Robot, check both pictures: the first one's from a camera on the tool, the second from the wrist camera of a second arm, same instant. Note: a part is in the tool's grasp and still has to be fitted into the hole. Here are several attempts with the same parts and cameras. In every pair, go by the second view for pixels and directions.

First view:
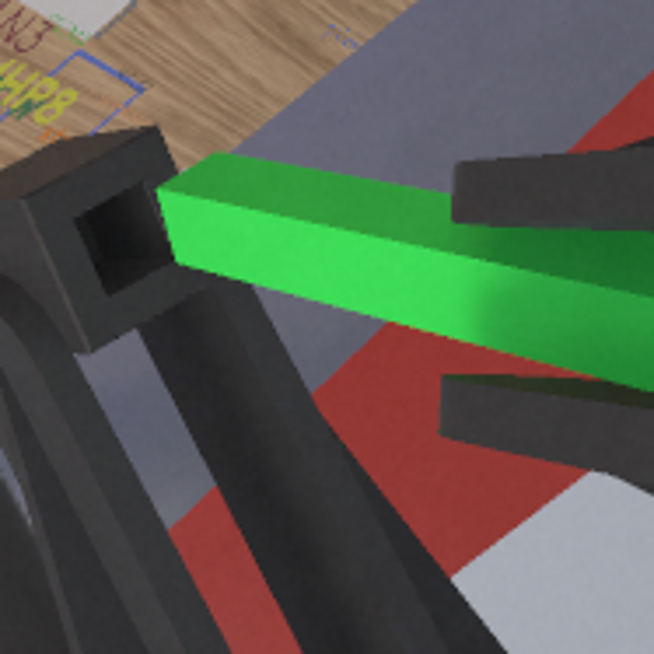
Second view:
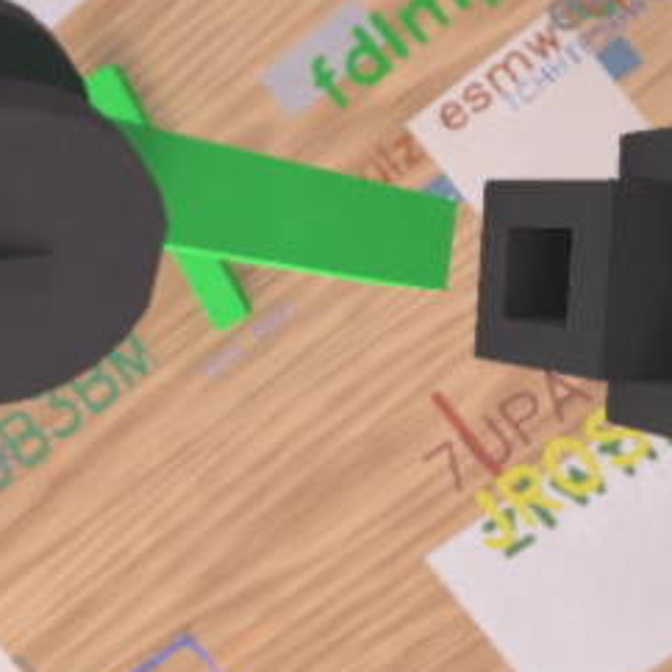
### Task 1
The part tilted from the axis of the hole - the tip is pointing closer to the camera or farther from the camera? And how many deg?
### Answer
15° farther
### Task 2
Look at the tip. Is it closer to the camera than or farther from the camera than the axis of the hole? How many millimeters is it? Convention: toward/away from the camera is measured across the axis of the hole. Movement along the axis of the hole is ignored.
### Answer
2.3 mm farther
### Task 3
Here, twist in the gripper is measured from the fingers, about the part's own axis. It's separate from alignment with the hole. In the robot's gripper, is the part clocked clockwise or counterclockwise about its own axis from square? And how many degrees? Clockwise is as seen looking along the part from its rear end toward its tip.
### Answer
31° counterclockwise
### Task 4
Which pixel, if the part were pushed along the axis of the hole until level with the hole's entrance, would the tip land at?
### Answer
(521, 249)
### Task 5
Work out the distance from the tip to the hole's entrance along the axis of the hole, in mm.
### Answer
11.7

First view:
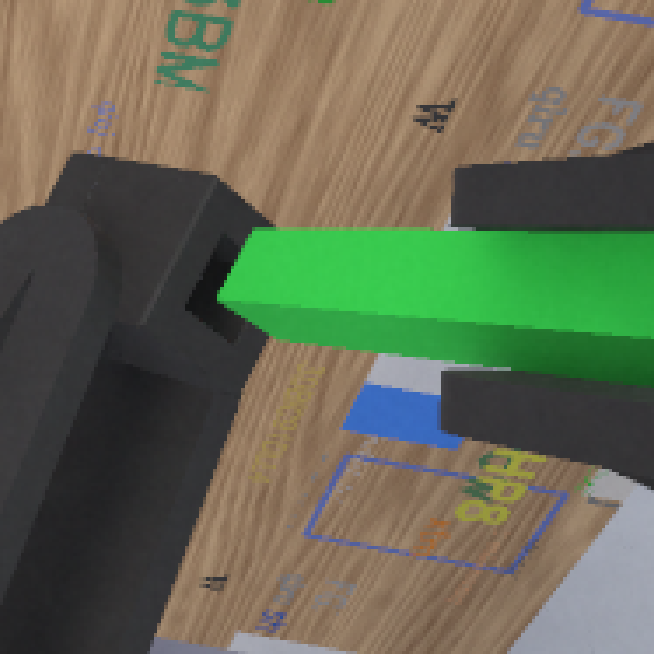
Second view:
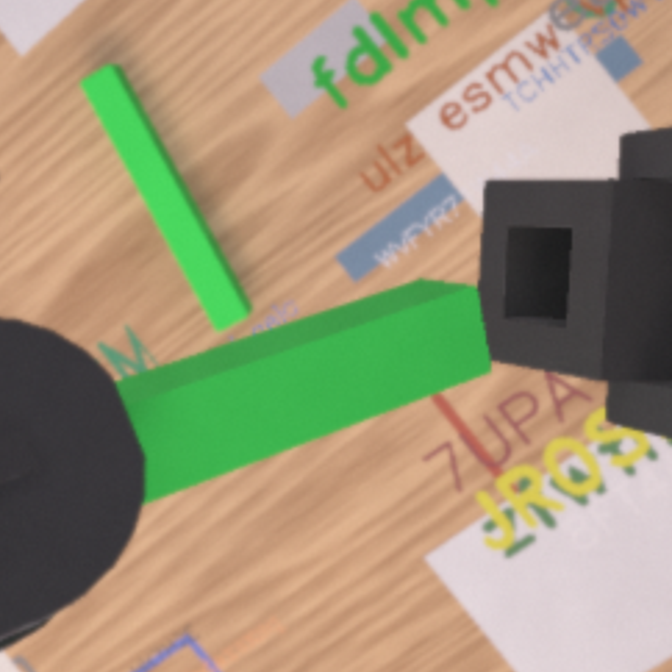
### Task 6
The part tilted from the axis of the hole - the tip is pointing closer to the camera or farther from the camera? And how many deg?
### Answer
1° closer
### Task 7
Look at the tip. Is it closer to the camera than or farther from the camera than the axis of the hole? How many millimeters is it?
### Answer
0.2 mm farther
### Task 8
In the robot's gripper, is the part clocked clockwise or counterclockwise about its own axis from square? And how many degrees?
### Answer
28° clockwise
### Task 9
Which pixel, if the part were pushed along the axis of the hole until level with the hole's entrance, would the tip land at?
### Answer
(533, 323)
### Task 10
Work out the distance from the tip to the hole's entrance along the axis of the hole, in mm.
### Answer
8.5
